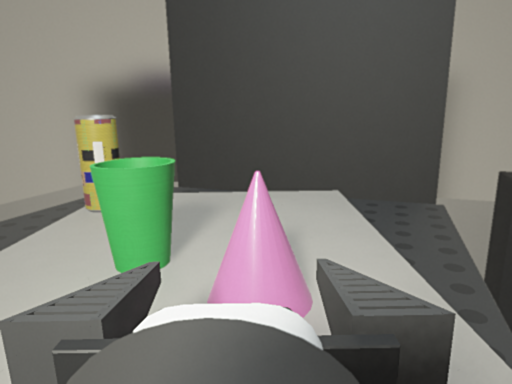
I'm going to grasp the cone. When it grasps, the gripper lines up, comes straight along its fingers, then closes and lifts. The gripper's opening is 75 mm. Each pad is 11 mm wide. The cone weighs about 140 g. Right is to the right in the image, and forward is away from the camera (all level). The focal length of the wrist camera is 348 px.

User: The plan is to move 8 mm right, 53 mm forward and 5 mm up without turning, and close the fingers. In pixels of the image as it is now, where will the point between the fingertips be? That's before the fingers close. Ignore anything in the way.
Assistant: (255, 224)

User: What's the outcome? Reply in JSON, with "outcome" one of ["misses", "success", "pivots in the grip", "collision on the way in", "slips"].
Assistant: {"outcome": "misses"}
